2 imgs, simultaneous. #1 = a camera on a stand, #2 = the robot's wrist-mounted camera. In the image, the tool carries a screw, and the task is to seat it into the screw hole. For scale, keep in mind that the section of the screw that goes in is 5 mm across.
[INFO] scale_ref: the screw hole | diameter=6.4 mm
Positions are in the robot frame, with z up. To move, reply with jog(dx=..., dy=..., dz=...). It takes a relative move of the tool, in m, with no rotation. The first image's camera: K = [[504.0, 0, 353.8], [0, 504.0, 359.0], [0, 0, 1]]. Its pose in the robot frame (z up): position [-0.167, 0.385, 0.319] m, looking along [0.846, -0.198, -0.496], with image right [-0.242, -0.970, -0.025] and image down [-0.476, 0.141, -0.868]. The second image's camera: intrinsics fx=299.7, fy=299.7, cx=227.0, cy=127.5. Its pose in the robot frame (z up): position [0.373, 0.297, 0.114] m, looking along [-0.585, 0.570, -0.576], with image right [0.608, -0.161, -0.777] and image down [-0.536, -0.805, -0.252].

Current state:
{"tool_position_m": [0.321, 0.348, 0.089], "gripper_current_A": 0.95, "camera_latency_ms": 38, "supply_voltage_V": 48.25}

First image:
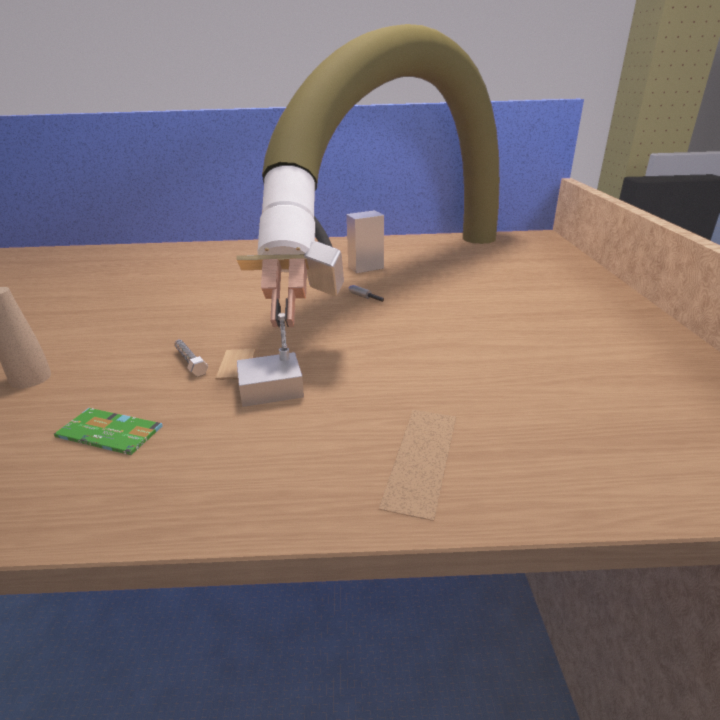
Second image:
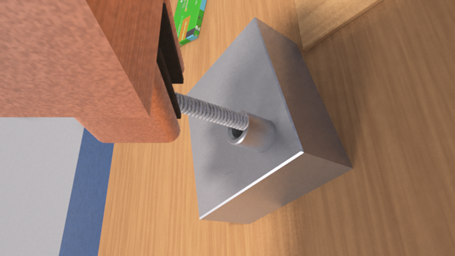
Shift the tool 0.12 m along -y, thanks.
jog(dx=0.000, dy=-0.120, dz=0.000)

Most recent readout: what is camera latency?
38 ms
